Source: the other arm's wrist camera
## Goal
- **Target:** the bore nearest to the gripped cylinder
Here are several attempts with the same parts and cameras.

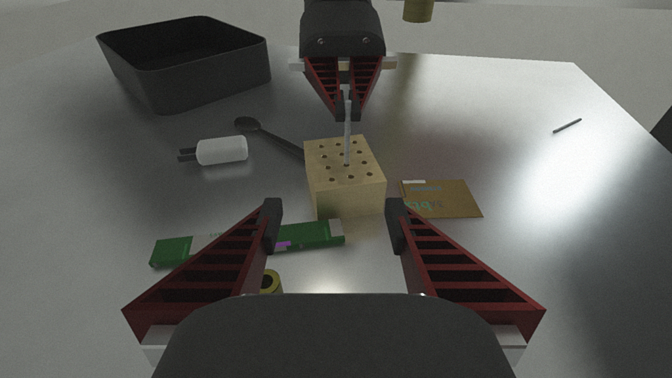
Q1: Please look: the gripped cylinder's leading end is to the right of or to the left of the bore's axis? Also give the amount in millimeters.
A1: 0 mm

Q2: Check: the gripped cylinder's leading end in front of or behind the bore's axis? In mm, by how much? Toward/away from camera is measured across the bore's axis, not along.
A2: 0 mm

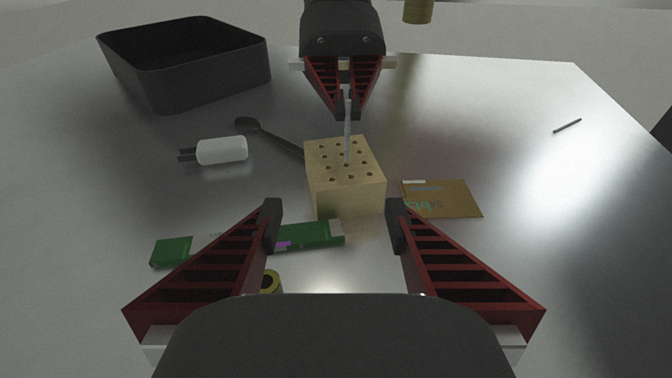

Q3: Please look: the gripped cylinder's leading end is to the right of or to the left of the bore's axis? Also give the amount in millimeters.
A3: 0 mm

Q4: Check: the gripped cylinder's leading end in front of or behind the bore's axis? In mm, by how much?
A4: 0 mm

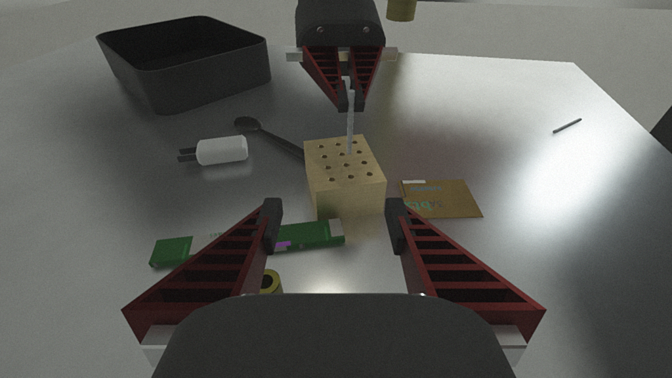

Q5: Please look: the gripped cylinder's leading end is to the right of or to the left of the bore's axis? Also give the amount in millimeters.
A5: Right, 2 mm

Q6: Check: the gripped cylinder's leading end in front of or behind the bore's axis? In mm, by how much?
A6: Behind, 2 mm

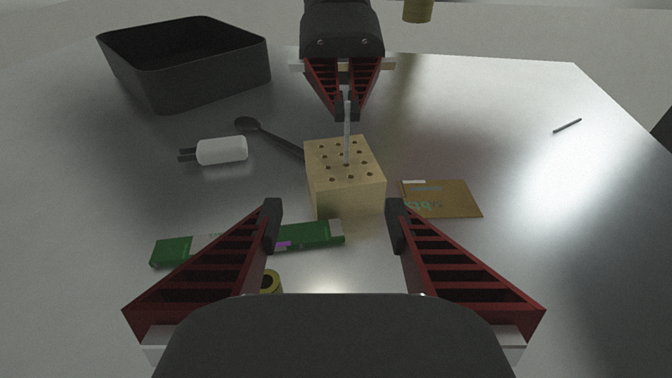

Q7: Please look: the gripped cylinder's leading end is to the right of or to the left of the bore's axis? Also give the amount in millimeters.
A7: 0 mm

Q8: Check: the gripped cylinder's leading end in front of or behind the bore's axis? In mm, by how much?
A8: Behind, 3 mm

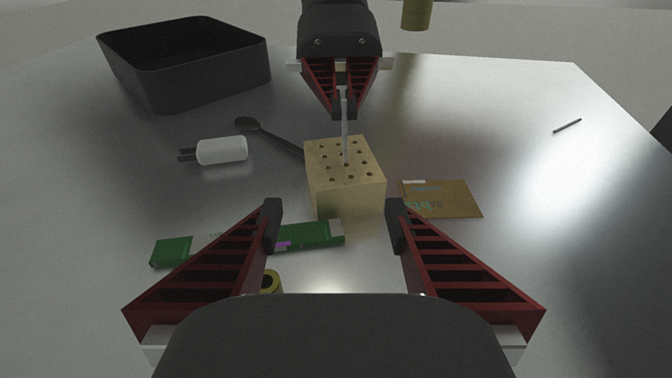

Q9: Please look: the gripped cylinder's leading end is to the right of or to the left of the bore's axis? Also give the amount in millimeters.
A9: Left, 1 mm

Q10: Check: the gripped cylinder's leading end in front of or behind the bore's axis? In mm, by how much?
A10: Behind, 1 mm

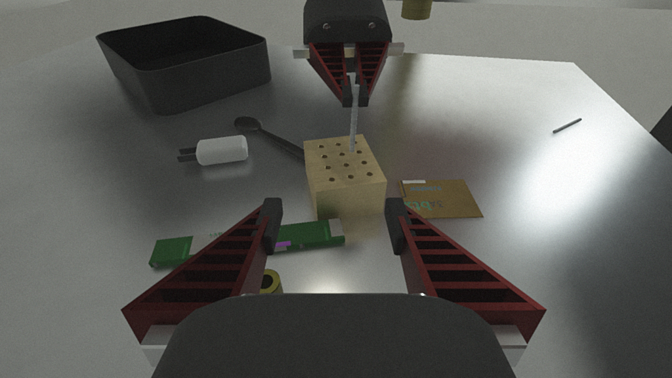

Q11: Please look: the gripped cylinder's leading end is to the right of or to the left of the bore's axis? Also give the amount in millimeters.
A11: Right, 4 mm

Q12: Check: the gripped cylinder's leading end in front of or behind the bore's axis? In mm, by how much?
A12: Behind, 3 mm

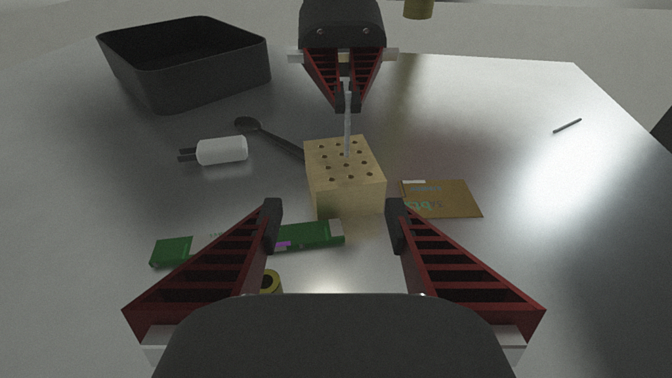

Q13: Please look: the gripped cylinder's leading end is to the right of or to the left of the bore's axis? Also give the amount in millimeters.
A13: 0 mm

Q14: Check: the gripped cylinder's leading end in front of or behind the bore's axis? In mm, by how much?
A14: 0 mm

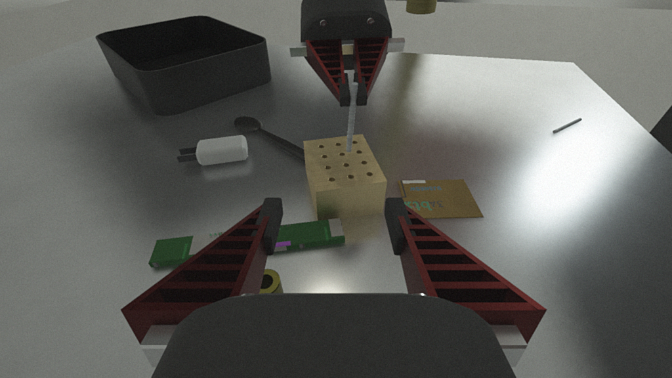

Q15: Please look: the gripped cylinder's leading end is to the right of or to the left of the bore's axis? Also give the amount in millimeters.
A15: Right, 2 mm

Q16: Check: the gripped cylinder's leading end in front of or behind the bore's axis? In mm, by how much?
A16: In front, 2 mm
